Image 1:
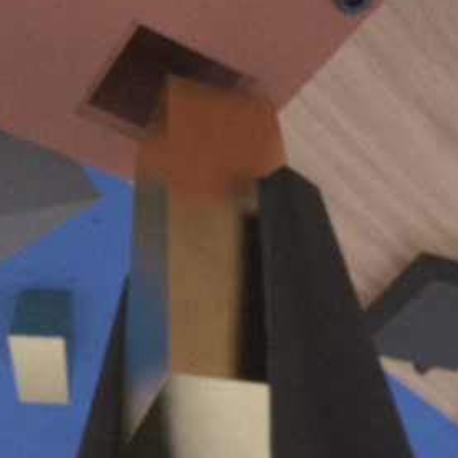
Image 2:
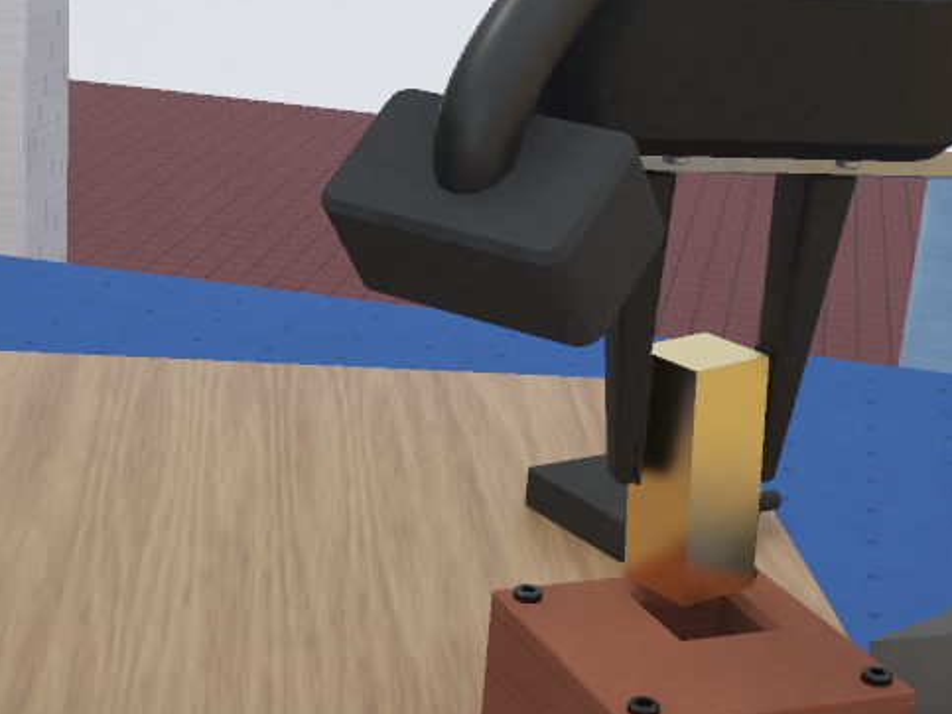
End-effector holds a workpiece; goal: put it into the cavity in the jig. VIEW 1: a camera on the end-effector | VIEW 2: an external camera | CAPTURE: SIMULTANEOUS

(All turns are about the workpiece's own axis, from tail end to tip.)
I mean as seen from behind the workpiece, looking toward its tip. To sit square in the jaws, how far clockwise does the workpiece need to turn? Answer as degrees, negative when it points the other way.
+23

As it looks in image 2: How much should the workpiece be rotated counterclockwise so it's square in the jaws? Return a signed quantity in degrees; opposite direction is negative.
-23

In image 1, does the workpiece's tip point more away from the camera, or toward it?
Away
